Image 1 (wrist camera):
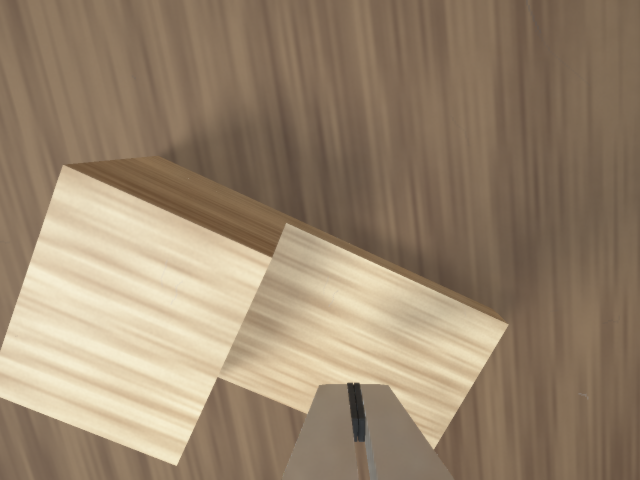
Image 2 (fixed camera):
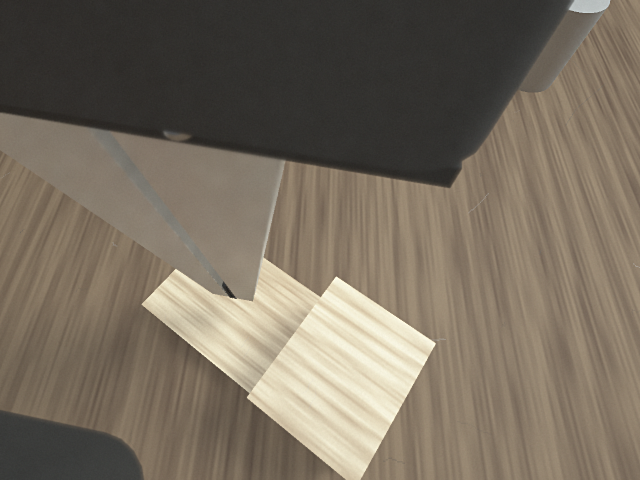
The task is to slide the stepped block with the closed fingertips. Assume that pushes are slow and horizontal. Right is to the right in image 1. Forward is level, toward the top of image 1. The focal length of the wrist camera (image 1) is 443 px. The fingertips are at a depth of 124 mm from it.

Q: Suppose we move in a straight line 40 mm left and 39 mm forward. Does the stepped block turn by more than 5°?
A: Yes.

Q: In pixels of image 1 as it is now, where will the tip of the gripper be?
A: (201, 258)

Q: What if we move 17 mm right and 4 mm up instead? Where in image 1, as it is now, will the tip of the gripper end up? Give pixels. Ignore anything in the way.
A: (416, 399)

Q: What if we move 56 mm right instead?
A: (554, 392)

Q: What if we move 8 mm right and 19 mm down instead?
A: (374, 359)

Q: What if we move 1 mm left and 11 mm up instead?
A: (351, 416)

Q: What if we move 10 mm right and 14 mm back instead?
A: (387, 437)

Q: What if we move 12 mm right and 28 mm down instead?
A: (382, 346)
